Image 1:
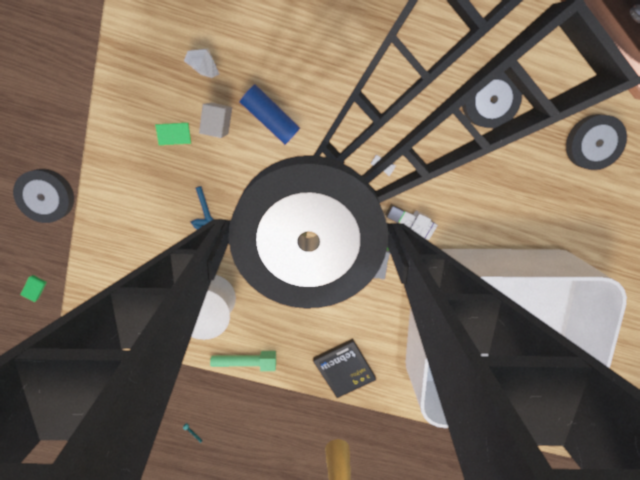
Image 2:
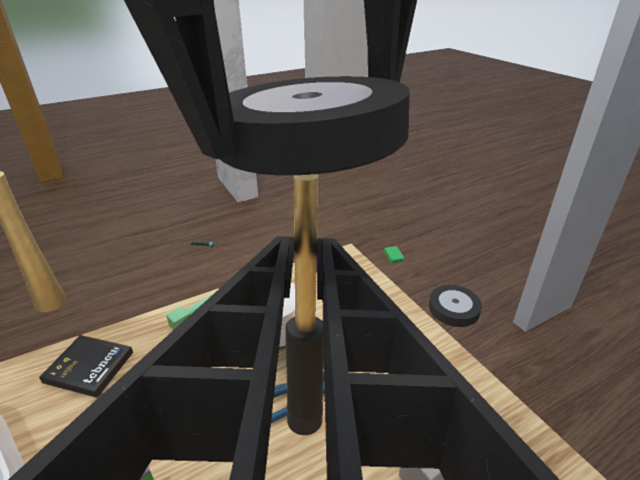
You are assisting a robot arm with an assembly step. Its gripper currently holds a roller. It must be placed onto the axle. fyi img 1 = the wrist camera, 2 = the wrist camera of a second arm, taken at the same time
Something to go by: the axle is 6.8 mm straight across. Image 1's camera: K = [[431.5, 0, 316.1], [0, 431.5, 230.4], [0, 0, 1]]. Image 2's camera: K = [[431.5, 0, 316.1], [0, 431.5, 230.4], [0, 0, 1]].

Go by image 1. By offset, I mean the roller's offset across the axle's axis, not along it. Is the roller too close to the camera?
Yes.
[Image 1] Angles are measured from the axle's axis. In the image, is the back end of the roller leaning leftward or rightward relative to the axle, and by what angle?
Rightward, 5°
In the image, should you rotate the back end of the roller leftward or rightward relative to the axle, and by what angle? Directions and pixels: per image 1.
Leftward, 5°
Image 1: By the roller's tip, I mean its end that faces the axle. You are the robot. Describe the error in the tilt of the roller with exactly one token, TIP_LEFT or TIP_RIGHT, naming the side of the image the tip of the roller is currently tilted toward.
TIP_LEFT
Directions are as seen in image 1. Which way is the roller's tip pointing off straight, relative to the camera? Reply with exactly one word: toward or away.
toward
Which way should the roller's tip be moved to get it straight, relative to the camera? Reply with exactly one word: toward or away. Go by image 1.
away
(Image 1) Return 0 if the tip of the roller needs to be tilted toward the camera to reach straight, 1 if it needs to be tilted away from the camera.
1
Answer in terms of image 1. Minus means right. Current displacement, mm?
-3 mm
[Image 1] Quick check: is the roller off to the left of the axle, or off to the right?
It's off to the right.
